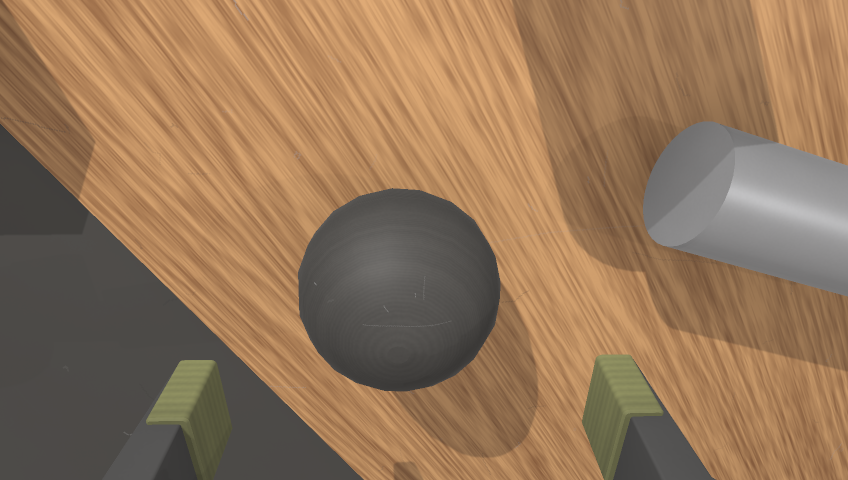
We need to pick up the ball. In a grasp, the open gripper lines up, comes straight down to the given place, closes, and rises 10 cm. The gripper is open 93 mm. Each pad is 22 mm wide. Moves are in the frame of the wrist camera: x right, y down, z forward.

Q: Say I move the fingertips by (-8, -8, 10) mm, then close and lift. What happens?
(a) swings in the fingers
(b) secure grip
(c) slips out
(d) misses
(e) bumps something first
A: c

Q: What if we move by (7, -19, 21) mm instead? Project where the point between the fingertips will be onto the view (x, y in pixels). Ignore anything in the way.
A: (433, 306)

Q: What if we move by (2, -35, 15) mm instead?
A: (416, 253)

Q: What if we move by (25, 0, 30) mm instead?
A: (489, 365)
